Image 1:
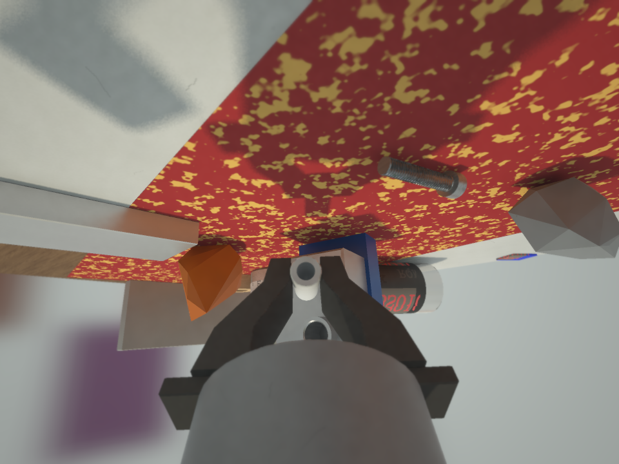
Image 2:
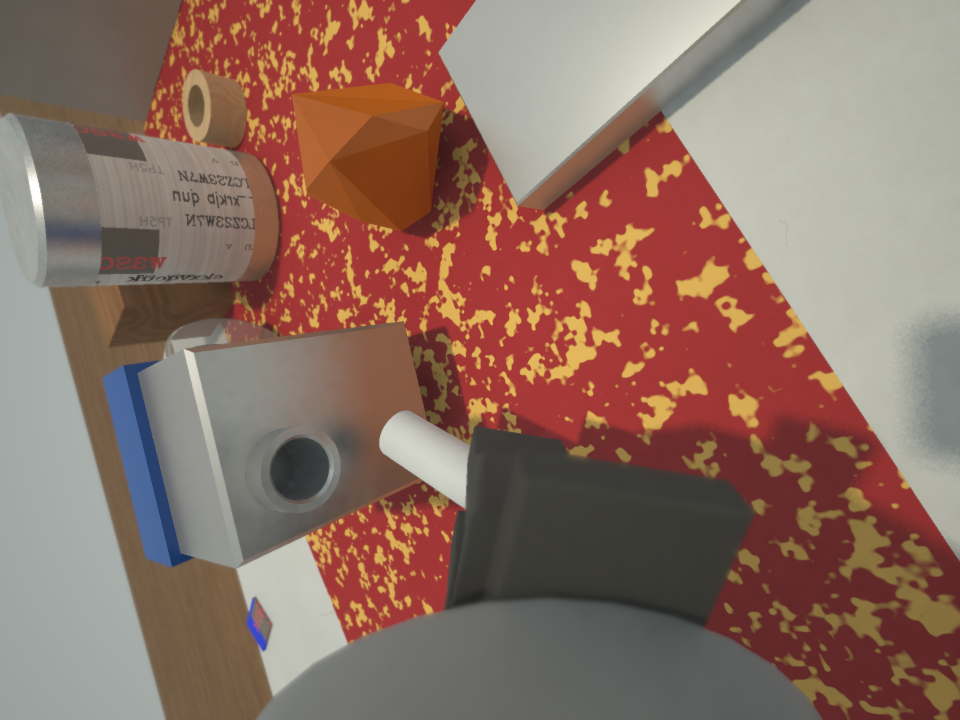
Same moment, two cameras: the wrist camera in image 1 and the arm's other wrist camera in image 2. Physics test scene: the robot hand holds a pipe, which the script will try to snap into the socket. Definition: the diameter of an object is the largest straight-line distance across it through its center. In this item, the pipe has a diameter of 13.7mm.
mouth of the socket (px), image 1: [315, 335]
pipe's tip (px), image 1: [306, 288]
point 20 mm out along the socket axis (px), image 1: [297, 336]
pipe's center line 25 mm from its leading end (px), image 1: [306, 282]
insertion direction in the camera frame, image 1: [0.49, 0.24, 0.84]
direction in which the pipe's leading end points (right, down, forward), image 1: [0.00, 0.32, 0.95]
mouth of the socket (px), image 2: [303, 468]
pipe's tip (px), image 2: [398, 433]
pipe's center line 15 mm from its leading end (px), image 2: [436, 457]
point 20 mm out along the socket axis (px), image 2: [349, 466]
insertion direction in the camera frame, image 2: [-0.74, 0.17, 0.65]
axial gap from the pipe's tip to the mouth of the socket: 5.6 mm
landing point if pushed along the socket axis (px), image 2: [386, 434]
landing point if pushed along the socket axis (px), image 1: [311, 289]
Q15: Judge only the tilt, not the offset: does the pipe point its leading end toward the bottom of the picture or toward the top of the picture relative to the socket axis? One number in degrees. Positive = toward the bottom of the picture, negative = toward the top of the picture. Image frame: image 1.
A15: 4
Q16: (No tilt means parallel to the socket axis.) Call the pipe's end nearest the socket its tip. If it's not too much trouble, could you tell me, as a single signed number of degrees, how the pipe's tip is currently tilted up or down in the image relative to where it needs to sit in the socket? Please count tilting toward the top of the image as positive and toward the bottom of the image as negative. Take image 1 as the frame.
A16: -4°
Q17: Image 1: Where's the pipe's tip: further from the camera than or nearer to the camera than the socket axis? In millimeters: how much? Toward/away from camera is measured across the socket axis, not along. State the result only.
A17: further, 4.2 mm
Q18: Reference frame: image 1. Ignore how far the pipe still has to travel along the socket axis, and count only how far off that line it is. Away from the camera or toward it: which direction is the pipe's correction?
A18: Toward the camera.
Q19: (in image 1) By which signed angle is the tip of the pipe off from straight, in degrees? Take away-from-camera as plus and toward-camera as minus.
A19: +30°
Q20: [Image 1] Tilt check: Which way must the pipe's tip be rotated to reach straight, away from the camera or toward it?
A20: The tip must be rotated 30° toward the camera.
